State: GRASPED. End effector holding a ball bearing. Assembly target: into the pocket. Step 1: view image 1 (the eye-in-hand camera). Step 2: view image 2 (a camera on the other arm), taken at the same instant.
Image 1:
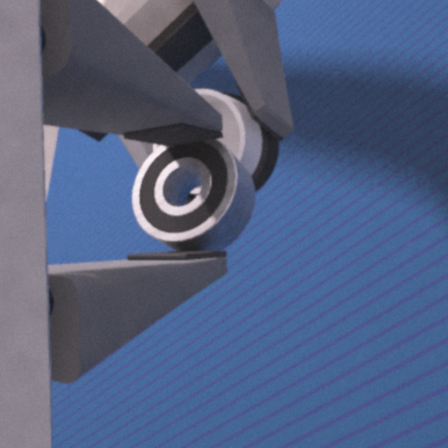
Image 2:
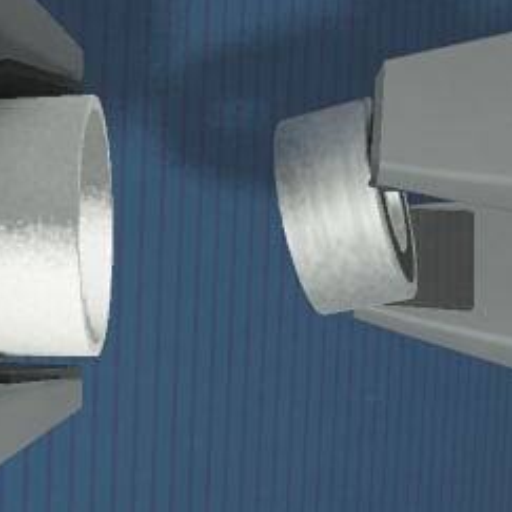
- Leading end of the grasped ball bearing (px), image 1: (203, 203)
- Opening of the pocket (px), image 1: (196, 141)
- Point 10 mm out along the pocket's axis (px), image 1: (179, 137)
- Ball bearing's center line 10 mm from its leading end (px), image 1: (185, 188)
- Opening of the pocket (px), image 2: (96, 227)
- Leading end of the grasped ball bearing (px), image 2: (304, 217)
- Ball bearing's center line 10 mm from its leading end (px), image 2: (380, 200)
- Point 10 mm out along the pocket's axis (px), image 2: (181, 225)
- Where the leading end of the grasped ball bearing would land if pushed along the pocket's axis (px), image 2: (120, 220)
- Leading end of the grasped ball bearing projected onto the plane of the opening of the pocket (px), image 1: (245, 206)

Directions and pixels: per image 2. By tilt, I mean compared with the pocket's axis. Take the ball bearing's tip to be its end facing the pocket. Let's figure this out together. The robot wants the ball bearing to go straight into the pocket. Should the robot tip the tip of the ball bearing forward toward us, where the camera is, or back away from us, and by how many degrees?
Forward toward us, 15 degrees.

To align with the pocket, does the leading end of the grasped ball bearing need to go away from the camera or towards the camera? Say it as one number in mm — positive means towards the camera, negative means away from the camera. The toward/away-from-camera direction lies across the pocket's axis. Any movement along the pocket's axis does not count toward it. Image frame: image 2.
+25

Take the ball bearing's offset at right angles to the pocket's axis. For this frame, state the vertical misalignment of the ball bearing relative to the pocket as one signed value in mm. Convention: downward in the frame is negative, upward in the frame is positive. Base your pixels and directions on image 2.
+1 mm

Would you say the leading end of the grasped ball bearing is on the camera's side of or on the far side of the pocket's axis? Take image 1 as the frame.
Camera's side

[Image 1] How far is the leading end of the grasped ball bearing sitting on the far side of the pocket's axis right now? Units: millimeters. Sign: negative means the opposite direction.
-19
